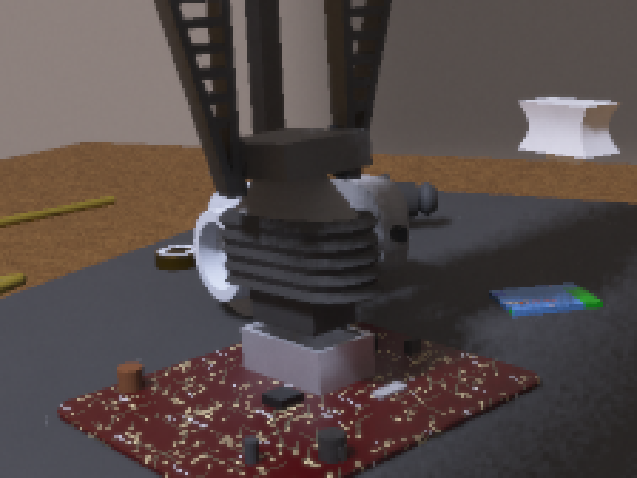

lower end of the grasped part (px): [304, 322]
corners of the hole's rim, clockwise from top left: [250, 327], [294, 313], [363, 333], [319, 349]
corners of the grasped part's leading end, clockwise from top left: [255, 321], [296, 308], [356, 323], [313, 337]
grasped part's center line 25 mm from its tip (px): [296, 237]
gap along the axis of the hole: 0.0034 m
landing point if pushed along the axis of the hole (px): [305, 333]
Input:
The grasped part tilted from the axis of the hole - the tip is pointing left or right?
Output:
right
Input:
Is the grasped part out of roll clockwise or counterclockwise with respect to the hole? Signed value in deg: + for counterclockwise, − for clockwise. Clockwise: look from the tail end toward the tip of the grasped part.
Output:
-3
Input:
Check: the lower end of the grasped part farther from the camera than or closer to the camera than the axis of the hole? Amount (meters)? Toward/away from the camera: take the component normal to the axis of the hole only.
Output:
Hard to tell from this view: probably between 0.0050 m closer and 0.0060 m farther. A closer look or another angle would help.
